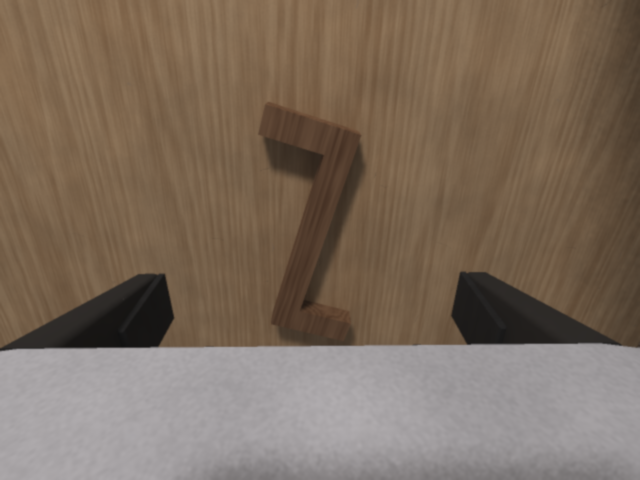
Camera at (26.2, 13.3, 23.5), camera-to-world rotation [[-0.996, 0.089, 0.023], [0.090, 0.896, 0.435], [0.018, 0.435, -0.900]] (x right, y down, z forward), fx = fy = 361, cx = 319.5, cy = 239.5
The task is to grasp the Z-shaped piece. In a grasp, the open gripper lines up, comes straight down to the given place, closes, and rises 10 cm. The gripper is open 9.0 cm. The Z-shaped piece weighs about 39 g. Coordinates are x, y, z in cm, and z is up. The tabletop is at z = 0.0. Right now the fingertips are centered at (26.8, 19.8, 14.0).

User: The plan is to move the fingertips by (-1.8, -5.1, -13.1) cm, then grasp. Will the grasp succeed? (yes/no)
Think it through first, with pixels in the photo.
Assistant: Open fingertips: (258, 90) and (413, 91)
Their height above the table: 0.8 cm
Way in: clear.
The fingers overlap it by 0.7 cm from their tips.
They only catch its edge, so the first finger pushes it aside.
Answer: no
